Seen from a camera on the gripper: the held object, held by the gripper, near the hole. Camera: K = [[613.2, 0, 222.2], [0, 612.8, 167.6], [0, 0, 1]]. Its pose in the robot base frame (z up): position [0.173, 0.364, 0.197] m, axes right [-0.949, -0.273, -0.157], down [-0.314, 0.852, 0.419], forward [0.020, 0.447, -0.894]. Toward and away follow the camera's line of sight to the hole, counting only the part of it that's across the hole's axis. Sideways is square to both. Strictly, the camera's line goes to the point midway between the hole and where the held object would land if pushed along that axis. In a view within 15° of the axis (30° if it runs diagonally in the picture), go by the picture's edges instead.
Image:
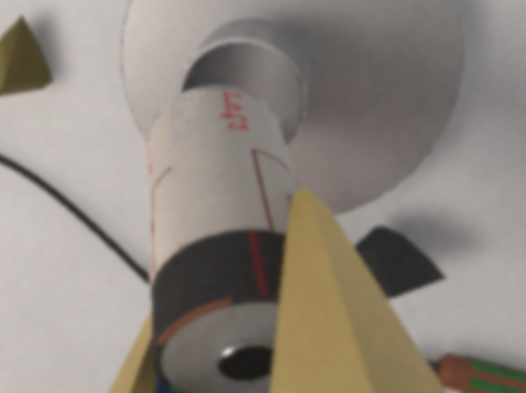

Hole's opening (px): (240, 102)
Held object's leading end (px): (214, 141)
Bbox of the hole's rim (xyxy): [181, 42, 301, 157]
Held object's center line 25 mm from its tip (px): (225, 211)
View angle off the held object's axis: 38°
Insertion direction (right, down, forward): [0.16, -0.42, 0.89]
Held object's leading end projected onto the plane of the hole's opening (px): (227, 111)
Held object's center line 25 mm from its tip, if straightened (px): (194, 186)
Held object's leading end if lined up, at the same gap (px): (228, 130)
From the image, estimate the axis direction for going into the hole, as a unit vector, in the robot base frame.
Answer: [0.00, 0.00, -1.00]
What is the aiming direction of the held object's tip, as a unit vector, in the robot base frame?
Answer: [0.32, -0.18, -0.93]
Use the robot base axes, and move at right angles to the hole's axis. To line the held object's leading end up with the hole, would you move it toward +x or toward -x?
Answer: -x
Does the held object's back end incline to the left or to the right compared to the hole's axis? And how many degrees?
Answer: Right, 20°
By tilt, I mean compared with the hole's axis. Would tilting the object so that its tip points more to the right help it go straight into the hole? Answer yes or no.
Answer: yes
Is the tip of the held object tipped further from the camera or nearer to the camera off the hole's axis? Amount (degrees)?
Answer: Nearer, 9°
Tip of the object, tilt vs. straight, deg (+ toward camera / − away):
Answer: 9°
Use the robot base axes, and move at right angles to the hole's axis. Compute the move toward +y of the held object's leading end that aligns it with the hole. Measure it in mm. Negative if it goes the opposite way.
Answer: -4
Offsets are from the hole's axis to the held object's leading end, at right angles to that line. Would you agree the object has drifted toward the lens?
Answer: No
